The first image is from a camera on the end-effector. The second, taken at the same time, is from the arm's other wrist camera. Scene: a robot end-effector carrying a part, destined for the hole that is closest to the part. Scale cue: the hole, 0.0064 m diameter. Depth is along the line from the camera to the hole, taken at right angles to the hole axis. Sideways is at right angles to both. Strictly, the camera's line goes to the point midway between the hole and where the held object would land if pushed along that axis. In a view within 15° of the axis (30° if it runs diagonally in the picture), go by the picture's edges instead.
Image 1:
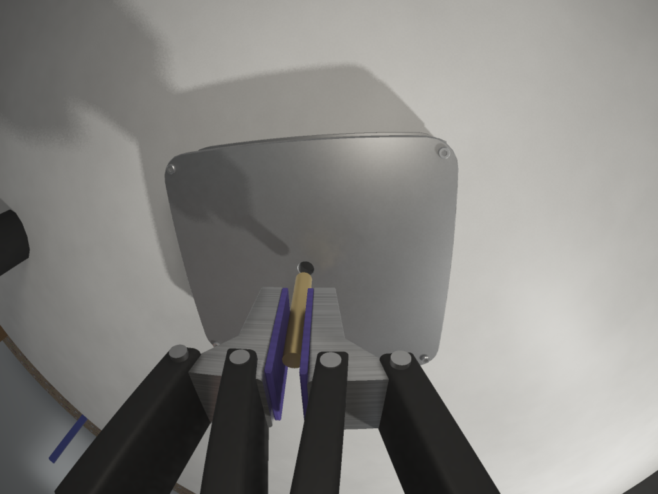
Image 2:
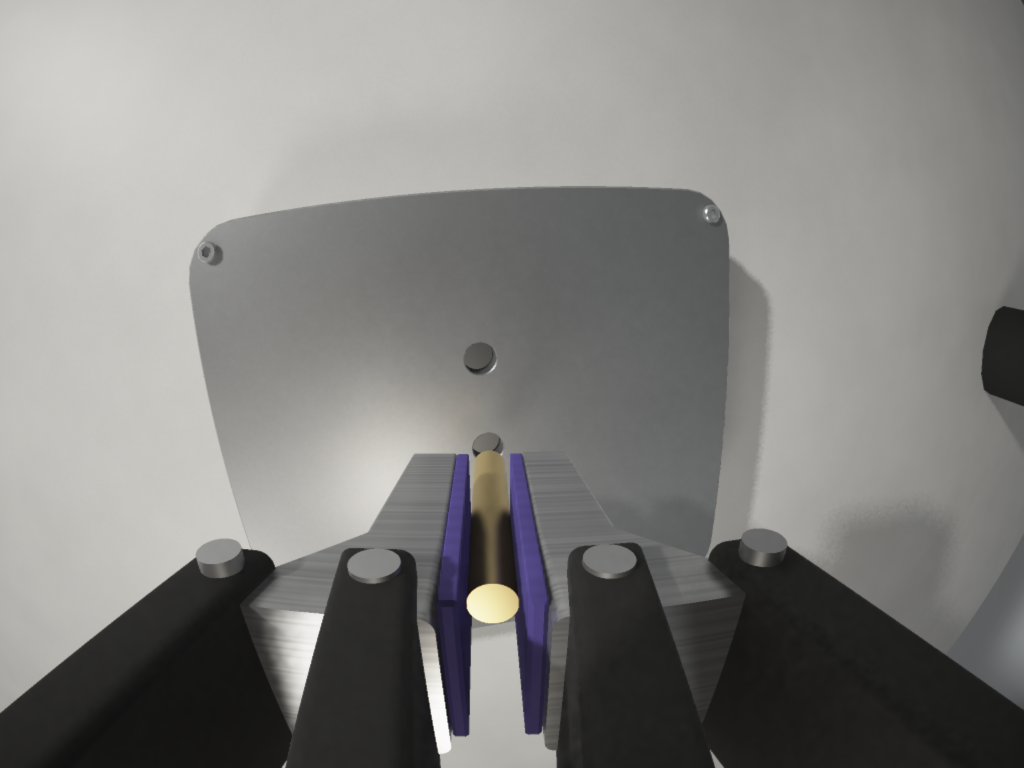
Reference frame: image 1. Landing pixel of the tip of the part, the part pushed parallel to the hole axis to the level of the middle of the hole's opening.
(308, 268)
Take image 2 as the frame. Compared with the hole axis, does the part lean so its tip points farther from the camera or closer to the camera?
farther
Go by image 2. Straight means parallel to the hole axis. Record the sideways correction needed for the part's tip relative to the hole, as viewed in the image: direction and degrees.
Left, 8°
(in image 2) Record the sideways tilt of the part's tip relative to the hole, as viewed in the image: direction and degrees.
Right, 8°
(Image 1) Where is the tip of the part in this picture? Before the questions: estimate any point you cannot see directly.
(303, 279)
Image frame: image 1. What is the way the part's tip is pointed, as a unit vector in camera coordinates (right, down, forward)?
[0.00, -0.43, 0.90]
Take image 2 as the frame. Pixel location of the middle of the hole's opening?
(488, 447)
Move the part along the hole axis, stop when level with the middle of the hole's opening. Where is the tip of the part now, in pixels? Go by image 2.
(482, 448)
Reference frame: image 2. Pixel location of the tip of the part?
(489, 465)
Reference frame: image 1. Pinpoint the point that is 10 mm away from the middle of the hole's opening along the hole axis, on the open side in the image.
(299, 281)
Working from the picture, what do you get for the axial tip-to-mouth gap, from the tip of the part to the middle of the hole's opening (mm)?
8
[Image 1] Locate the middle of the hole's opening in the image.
(305, 268)
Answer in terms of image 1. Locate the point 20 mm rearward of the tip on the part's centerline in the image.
(299, 311)
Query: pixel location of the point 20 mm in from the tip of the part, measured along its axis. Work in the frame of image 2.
(490, 515)
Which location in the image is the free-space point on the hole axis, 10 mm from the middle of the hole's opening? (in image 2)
(496, 467)
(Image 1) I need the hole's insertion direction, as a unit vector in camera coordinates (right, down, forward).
[0.16, -0.40, 0.90]
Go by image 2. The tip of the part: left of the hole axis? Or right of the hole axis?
left
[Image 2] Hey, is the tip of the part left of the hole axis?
yes
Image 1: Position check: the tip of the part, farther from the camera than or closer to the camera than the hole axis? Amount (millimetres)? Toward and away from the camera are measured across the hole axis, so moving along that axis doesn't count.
1 mm closer
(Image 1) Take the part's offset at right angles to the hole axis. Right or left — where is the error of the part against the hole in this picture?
Right
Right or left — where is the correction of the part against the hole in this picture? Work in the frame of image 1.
Left
